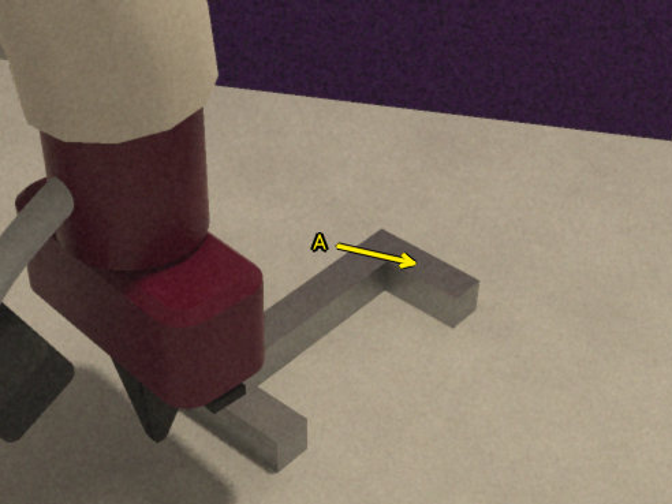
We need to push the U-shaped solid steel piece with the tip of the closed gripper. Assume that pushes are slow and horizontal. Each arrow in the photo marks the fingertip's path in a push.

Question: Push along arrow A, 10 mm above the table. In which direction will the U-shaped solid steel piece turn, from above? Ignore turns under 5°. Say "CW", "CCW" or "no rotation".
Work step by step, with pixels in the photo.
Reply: The push goes from (338, 246) to (413, 263).
In the photo, it goes mostly right.
The center of mass is at (318, 330).
The push's line passes above the center of mass.
Pushing right, above the center of mass, turns it clockwise.
Answer: CW
